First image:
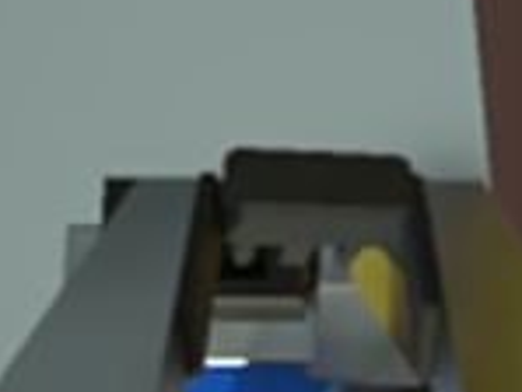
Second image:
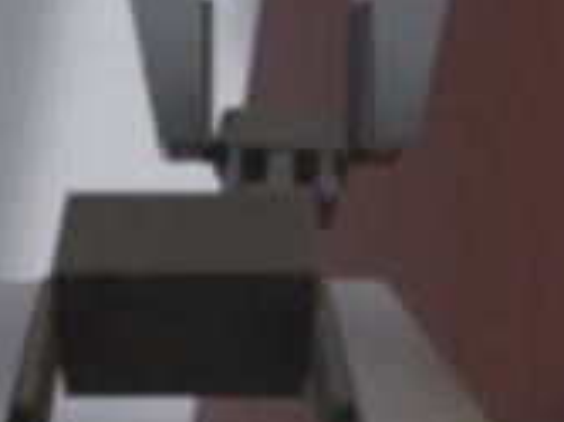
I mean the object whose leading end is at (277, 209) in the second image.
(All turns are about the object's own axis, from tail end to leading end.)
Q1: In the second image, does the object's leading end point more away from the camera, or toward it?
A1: toward

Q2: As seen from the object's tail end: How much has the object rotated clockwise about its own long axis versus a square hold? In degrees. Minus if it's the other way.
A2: 0

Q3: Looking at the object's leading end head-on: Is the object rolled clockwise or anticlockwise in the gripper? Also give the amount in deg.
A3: 0°
